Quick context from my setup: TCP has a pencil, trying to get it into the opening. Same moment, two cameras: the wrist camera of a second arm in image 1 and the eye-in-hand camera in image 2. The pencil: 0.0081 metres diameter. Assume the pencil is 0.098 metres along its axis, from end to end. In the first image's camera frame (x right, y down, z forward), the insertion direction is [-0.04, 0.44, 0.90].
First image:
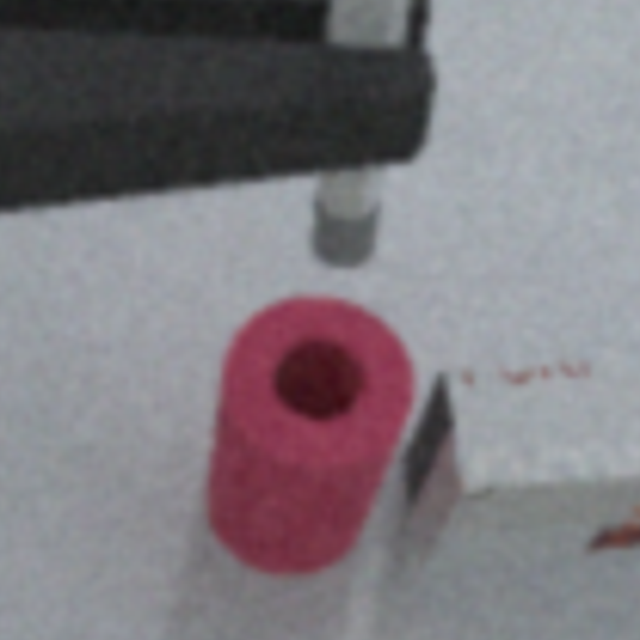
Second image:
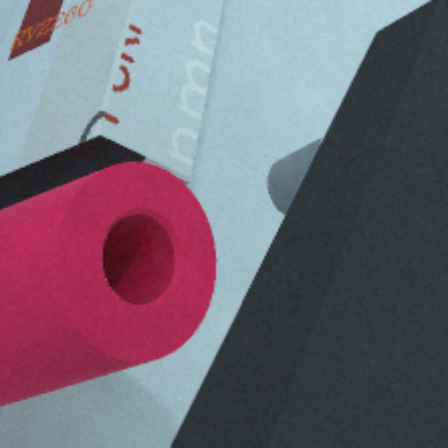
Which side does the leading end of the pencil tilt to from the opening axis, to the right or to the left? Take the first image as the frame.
right
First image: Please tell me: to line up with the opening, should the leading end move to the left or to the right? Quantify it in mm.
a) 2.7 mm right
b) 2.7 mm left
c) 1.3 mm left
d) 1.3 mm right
d
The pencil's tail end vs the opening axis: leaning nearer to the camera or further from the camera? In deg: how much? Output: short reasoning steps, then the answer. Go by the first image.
If it were straight, the pencil would be seen about 32° from end-on
It's seen about 43° from end-on
Its tail end leans 43 - 32 = 11° further from the camera, so its leading end points nearer to the camera
Answer: further, 11°
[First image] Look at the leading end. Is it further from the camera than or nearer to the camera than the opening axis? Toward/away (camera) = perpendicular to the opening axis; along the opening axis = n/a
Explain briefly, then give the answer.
The first image: leading end at [342, 251], opening at [318, 378]
The second image: leading end at [288, 189], opening at [144, 257]
Let g be the gap along the axis, d the offset away from the first image's camera, and s the offset to the right in the first image
s ≈ -1.3 mm
In the first image it looks 16.5 mm out along the axis: 0.46 g + 0.89 d + 0.01 s = 16.5
In the second image it looks 17.8 mm out along the axis: 0.69 g - 0.44 d + 0.57 s = 17.8
Solving: g = 29.1 mm, d = 3.5 mm
Answer: further
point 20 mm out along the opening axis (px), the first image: [336, 311]
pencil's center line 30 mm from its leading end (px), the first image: [362, 69]
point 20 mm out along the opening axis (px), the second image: [254, 218]
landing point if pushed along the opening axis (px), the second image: [122, 248]
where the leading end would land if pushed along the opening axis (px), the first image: [315, 355]
